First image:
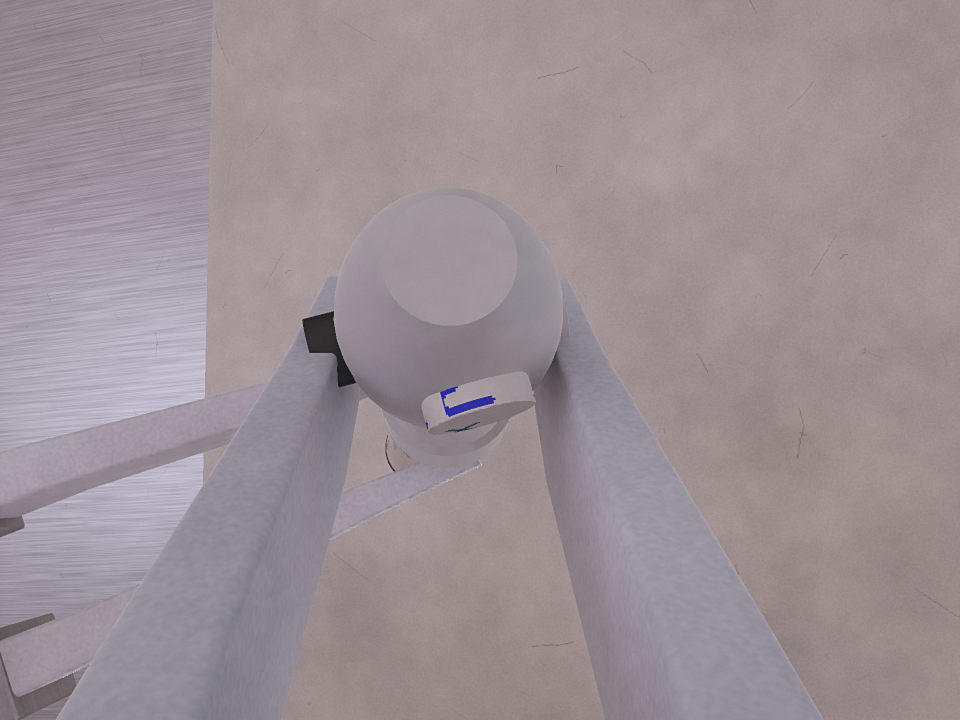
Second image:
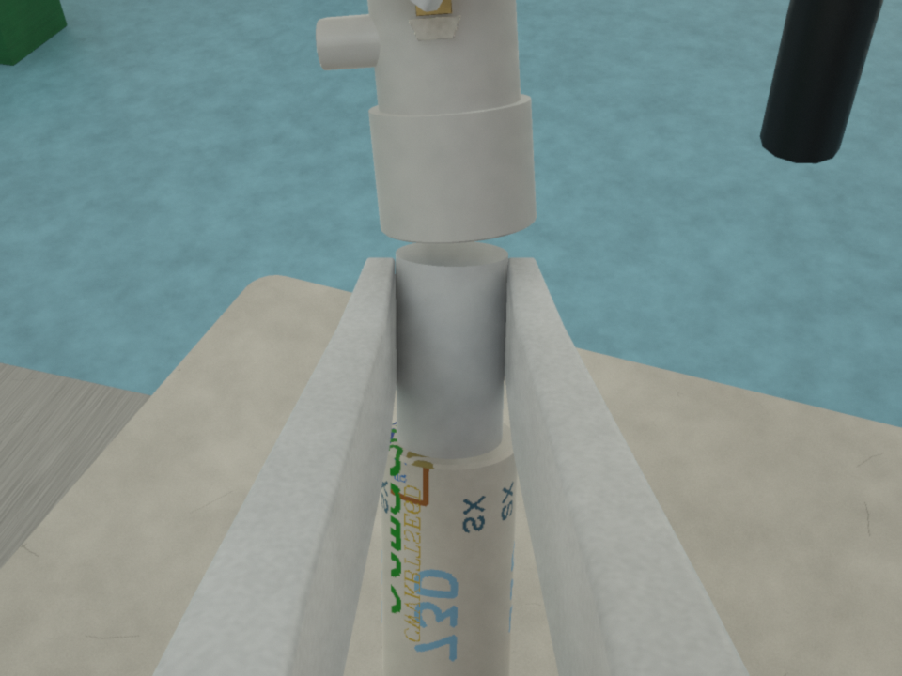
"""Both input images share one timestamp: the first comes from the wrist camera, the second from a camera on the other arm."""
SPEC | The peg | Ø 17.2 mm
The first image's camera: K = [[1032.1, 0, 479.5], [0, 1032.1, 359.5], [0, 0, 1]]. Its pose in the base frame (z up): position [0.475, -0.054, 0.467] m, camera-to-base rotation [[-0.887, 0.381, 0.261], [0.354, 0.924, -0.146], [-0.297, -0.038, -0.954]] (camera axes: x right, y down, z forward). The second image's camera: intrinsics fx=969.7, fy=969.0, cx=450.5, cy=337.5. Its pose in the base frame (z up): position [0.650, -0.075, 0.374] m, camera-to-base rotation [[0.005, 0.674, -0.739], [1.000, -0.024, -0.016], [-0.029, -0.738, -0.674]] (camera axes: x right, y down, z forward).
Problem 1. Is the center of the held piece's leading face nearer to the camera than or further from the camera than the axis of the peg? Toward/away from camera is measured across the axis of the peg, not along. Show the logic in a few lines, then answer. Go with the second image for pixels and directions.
Leading end at (458, 223), peg at (452, 252)
Gap along the axis ≈ 5.1 mm
Pushed straight on, it lands at (458, 256)
Its miss has a component of 3.9 px nearer to the camera
Scale that way ≈ 1.55 px/mm
Offset = 3.9 / 1.55 = 2.5 mm
Answer: Nearer
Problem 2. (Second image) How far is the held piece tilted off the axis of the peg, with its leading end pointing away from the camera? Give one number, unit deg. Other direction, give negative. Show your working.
If it were straight, the held piece would be seen about 78° from end-on
It's seen about 76° from end-on
Its back end leans 78 - 76 = 2° nearer to the camera, so its leading end points further from the camera
Answer: 2
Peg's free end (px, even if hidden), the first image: (456, 399)
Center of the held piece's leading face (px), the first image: (447, 405)
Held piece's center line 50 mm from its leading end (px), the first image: (448, 340)
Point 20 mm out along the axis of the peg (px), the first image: (465, 385)
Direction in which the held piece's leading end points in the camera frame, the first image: [-0.03, 0.22, 0.98]
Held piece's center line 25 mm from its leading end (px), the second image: (445, 48)
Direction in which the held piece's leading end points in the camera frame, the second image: [0.08, 0.93, 0.35]
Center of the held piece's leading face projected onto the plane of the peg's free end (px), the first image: (445, 408)
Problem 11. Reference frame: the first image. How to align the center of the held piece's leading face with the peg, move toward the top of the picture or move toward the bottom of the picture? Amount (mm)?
Up, 1.7 mm
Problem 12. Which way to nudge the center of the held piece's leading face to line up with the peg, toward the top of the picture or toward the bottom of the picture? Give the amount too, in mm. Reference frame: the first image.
Up, 1.7 mm
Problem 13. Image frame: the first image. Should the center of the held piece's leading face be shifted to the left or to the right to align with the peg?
Right
